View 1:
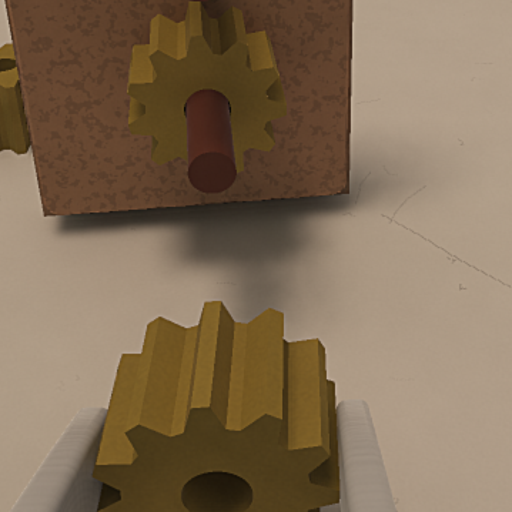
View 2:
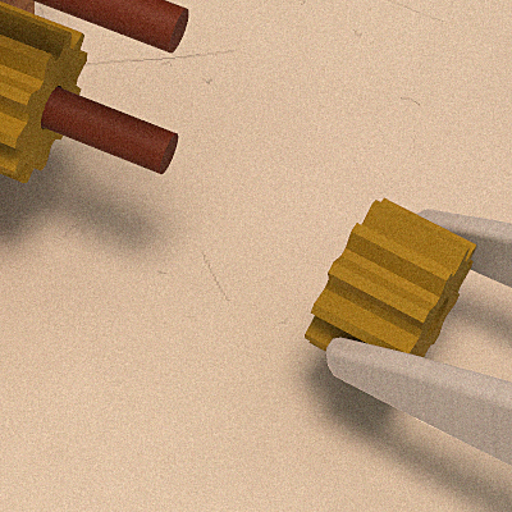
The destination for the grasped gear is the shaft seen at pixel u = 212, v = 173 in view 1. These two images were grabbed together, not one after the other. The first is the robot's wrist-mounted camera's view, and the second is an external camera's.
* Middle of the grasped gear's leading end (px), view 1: (227, 384)
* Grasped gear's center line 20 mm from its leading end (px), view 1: (218, 480)
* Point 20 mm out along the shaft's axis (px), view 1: (216, 227)
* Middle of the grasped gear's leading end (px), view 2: (345, 270)
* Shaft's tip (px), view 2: (169, 154)
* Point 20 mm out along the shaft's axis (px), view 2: (252, 186)
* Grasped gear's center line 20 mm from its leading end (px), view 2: (425, 312)
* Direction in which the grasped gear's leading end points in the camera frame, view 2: [-0.85, -0.44, 0.29]
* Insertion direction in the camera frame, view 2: [-0.90, -0.36, 0.24]
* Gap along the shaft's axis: 44.1 mm
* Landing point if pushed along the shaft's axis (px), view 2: (165, 197)
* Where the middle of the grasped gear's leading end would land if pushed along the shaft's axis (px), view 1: (216, 239)
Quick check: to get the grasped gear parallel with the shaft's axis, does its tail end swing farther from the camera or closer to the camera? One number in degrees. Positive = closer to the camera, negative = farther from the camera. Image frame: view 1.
+1
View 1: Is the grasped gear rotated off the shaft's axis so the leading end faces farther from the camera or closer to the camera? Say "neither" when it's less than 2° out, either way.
neither
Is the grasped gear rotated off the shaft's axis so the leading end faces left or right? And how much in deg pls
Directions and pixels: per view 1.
Right, 6°
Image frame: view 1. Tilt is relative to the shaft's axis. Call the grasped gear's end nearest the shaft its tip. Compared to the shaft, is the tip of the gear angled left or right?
Right.
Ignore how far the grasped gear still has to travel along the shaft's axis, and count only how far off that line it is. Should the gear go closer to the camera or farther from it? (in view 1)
Closer
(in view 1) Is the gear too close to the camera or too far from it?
Too far
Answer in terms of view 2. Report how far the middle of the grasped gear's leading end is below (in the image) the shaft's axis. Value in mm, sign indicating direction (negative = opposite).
+9.4
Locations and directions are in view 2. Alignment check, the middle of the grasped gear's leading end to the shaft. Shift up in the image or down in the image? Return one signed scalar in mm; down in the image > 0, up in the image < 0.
-9.4
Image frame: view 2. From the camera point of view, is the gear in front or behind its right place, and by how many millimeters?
Behind, 13.1 mm
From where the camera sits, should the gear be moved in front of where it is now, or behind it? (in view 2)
in front
